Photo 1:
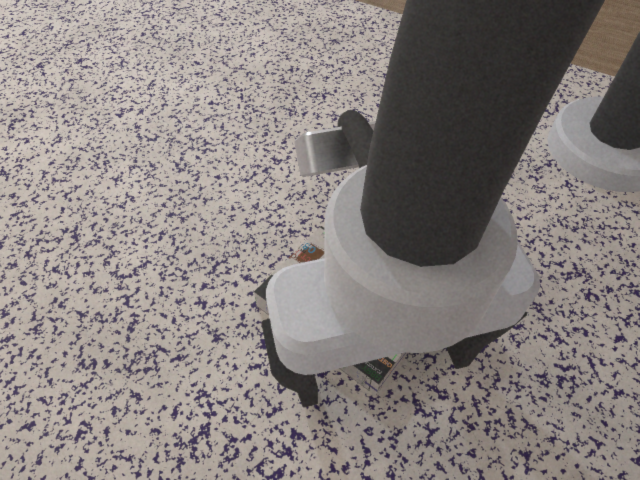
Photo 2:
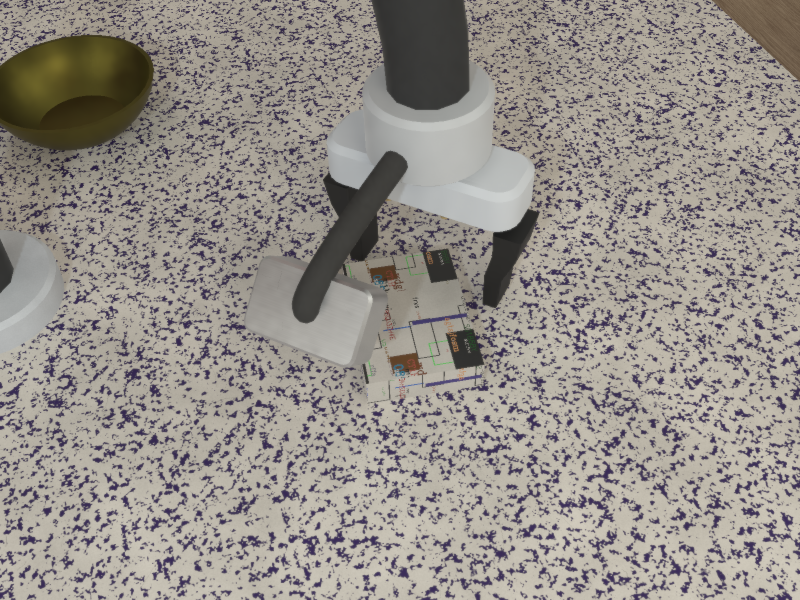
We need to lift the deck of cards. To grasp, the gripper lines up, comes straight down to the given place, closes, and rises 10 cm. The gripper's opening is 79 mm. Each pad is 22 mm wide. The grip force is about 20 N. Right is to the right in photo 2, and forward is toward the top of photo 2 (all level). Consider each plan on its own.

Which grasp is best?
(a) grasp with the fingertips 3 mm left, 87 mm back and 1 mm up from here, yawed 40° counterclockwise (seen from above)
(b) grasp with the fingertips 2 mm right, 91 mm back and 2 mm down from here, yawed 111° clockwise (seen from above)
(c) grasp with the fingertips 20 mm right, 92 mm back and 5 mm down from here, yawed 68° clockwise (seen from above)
(a)
